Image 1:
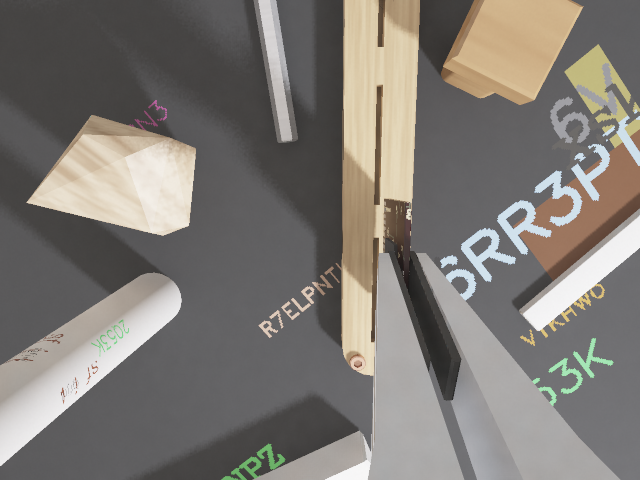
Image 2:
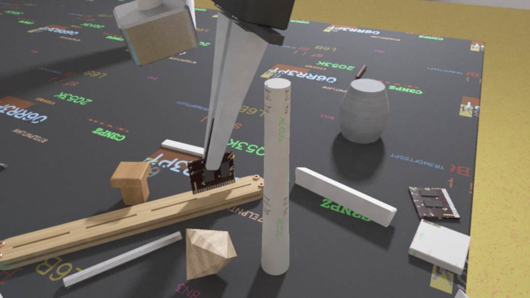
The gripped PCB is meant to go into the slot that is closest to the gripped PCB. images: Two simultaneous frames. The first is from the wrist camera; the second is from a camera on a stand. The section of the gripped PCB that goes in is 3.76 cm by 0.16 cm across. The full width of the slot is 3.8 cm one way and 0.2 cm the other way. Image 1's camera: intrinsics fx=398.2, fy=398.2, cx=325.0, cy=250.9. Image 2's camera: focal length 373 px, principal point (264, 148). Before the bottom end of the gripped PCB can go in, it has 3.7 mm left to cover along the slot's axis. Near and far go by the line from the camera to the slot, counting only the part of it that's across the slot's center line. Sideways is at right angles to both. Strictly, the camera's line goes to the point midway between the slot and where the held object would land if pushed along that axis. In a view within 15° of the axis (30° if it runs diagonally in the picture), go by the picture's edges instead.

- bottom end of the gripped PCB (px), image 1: (385, 255)
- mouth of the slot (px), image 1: (375, 291)
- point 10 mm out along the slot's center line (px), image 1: (378, 300)
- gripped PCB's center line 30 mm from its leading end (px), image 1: (404, 275)
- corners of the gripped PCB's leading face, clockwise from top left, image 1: (383, 198), (388, 198), (386, 309), (381, 309)
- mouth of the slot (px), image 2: (230, 189)
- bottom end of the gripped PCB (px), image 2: (214, 188)
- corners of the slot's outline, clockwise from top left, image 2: (209, 194), (250, 183), (251, 184), (210, 195)
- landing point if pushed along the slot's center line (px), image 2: (214, 191)
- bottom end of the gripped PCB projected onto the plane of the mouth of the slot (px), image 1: (383, 253)

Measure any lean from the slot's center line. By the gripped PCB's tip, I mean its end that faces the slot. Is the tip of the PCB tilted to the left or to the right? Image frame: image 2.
The tip is tilted to the right.

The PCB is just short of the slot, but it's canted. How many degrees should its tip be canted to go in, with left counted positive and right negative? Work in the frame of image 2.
+1.9°

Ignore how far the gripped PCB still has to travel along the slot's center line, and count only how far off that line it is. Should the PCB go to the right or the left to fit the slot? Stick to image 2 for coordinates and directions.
It should go to the right.

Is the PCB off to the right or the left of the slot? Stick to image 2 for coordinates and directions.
It's off to the left.

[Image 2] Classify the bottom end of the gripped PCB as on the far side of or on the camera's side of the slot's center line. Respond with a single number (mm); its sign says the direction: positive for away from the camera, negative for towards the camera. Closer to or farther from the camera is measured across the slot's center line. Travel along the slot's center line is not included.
-1

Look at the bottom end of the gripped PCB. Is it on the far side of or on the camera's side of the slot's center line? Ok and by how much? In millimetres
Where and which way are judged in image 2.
camera's side, 1 mm

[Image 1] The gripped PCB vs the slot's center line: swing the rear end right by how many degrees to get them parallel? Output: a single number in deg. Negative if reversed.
-1.5
